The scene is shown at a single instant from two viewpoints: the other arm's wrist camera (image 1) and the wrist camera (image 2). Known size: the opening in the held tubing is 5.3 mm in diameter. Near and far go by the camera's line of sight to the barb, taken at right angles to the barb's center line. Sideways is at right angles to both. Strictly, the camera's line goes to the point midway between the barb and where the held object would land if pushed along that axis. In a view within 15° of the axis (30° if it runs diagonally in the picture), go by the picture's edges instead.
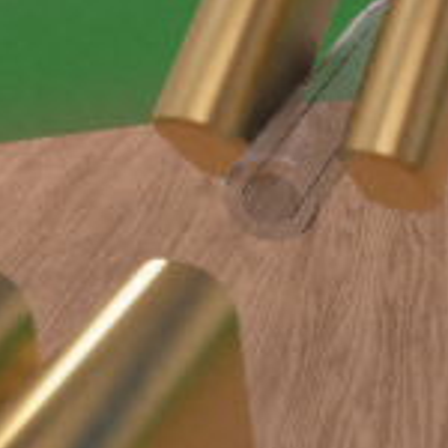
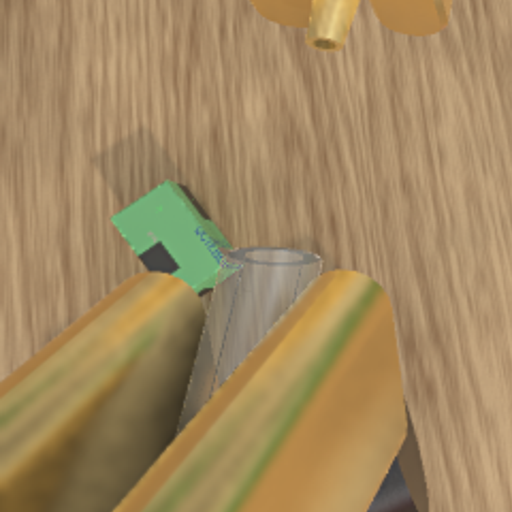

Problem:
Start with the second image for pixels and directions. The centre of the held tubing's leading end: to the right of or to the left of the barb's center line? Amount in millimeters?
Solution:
Right, 1 mm

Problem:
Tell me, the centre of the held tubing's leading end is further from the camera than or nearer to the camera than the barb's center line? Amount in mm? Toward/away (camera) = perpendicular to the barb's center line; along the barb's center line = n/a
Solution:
Further, 2 mm

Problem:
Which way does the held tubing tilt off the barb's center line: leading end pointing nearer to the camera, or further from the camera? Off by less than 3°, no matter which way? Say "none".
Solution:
none
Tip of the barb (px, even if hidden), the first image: (140, 328)
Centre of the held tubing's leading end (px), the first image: (270, 199)
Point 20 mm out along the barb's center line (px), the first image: (255, 191)
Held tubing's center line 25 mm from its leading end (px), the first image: (354, 83)
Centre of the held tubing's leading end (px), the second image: (274, 256)
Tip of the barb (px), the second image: (324, 44)
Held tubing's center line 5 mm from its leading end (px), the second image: (262, 308)
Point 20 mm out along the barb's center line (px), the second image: (274, 224)
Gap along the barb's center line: 23 mm
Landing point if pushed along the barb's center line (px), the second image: (329, 53)
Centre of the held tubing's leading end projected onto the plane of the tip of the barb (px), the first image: (144, 355)
